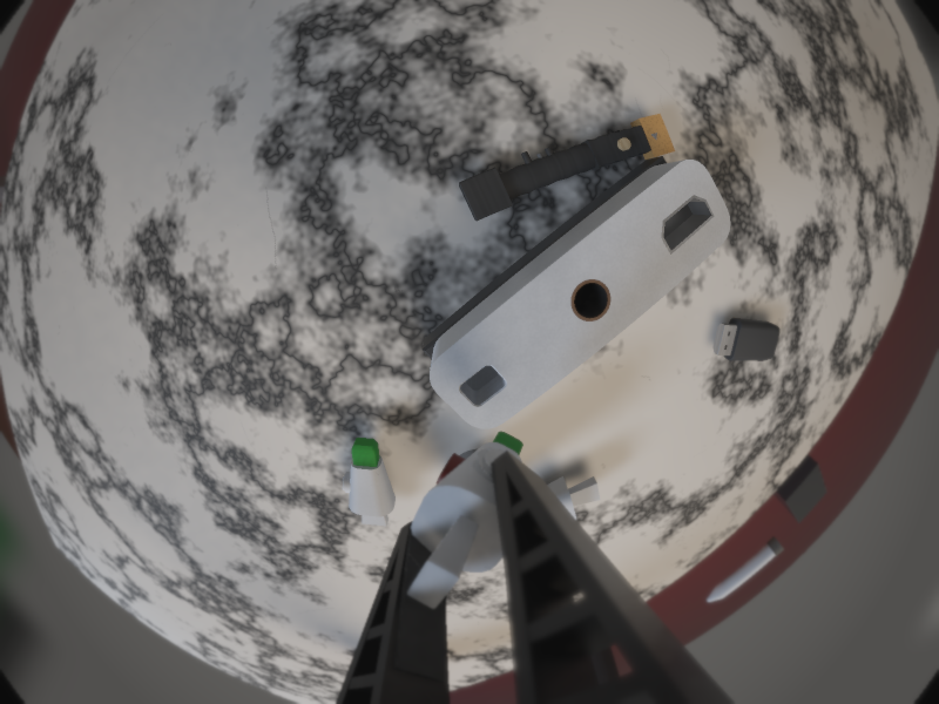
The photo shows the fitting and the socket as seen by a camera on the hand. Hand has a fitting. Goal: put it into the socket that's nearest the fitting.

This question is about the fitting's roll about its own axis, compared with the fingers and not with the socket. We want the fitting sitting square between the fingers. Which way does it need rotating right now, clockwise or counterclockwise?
It needs rotating clockwise, by 21°.
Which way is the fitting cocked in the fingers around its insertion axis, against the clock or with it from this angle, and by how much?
Against the clock, 21°
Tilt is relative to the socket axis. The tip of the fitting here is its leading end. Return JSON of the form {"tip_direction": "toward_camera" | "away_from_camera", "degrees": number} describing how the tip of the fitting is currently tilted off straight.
{"tip_direction": "away_from_camera", "degrees": 10}
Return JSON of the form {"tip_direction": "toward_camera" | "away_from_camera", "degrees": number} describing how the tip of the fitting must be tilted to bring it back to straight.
{"tip_direction": "toward_camera", "degrees": 10}
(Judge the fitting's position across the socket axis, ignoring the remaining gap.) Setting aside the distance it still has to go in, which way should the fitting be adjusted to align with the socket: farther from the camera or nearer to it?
Nearer
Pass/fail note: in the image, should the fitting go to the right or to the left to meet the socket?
To the left
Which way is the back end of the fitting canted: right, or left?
It's canted left.
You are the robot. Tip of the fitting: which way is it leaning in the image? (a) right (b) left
a
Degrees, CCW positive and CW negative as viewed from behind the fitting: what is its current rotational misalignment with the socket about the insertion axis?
27°
